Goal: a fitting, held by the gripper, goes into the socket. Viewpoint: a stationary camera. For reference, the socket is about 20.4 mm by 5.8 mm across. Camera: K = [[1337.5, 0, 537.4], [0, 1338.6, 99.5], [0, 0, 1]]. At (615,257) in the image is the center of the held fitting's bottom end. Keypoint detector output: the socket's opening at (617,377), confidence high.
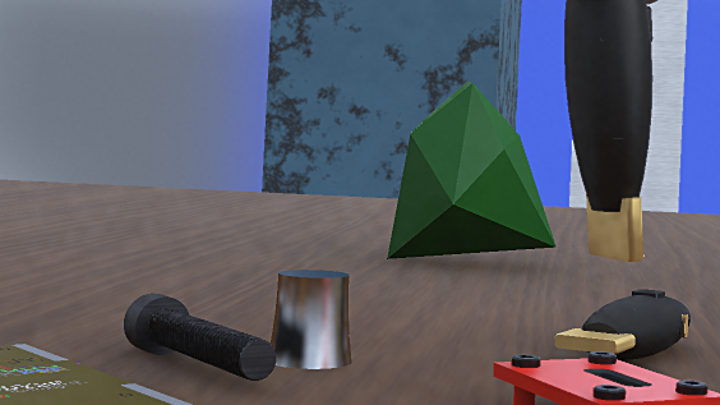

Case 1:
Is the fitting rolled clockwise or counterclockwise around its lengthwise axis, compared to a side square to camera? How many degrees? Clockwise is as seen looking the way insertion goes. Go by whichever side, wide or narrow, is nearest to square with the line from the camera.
33° counterclockwise

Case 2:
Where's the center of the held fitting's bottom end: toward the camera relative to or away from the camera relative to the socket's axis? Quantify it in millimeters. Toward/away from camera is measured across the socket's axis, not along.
1.2 mm toward

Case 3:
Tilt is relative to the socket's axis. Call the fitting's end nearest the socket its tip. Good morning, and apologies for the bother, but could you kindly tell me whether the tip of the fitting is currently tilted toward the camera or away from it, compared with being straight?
Away

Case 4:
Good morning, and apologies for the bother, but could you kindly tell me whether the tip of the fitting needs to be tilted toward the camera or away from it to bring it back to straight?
Toward

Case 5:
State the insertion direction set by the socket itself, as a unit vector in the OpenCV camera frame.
[-0.05, 1.00, -0.03]

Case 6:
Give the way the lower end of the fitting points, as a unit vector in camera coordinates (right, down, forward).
[0.04, 1.00, 0.03]

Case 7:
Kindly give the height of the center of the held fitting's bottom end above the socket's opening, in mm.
26.7

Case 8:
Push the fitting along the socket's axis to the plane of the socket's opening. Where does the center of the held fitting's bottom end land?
(610,377)

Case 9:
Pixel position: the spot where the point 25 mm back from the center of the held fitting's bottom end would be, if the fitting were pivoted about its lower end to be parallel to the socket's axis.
(620,144)
